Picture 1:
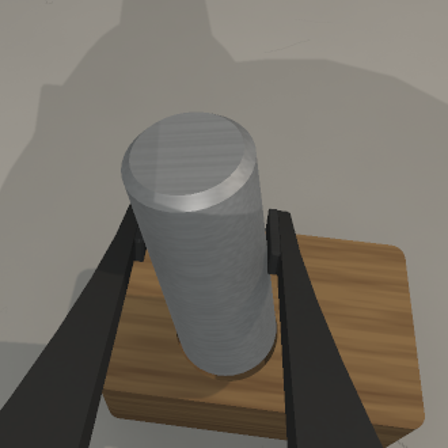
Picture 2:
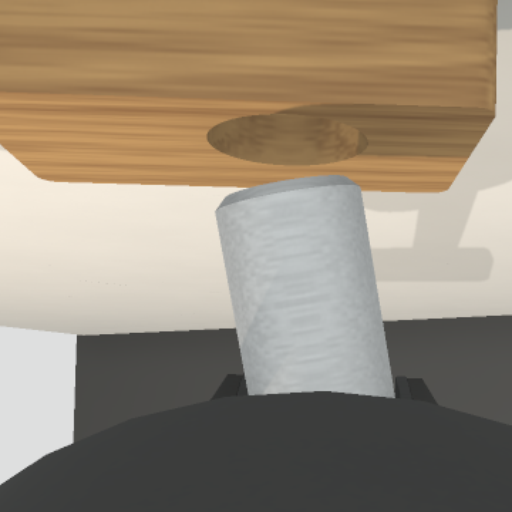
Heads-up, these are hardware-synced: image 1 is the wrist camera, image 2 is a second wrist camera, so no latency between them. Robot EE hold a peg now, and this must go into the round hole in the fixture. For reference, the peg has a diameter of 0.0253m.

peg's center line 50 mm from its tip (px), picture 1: (200,209)
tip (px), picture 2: (285,188)
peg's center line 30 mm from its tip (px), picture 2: (315,360)
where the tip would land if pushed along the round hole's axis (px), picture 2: (287,134)

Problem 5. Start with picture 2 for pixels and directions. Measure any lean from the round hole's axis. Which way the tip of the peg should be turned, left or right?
It should be turned to the right.

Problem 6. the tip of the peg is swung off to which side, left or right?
left
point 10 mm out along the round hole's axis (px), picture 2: (286,198)
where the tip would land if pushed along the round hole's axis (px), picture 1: (225,341)

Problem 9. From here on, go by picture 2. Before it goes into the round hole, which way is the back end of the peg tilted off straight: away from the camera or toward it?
The back end is tilted 8° away from the camera.

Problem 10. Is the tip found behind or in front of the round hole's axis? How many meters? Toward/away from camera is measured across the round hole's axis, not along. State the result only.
in front, 0.0041 m
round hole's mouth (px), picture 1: (226,326)
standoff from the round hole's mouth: 0.0094 m
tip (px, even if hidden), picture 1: (228,330)

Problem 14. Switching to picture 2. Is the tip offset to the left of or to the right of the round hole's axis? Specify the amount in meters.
left, 0.0001 m
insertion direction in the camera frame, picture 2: [0.02, -1.00, 0.04]
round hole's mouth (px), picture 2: (287,142)
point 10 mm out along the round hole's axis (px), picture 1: (229,314)

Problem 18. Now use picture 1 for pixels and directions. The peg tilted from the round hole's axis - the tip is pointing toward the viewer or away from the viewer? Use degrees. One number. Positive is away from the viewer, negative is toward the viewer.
-7

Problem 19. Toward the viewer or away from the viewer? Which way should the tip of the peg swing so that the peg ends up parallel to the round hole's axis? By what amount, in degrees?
away, 7 deg
